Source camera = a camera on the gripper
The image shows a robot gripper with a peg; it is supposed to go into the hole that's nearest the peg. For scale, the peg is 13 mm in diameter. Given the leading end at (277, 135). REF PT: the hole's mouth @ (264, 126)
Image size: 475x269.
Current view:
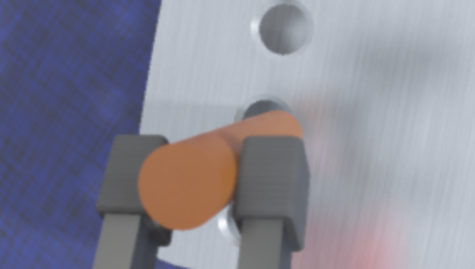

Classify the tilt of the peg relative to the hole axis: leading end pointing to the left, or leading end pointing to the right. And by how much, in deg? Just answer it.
1 deg right
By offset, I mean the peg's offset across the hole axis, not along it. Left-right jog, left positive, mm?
4.6 mm
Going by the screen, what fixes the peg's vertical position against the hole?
Bring it higher
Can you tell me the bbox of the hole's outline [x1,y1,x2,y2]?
[238, 100, 289, 151]
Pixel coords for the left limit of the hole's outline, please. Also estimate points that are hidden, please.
(238, 126)
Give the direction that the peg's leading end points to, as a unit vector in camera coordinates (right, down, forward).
[0.00, -0.06, 1.00]
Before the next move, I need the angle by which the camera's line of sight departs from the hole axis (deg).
12
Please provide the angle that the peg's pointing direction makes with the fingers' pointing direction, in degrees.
49
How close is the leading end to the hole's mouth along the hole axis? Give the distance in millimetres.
Unclear when looking along the axis: probably 0 to 17 mm. A look from the side would help.
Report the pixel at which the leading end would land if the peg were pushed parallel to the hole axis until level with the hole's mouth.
(281, 133)
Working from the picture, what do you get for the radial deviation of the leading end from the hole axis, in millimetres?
5.0
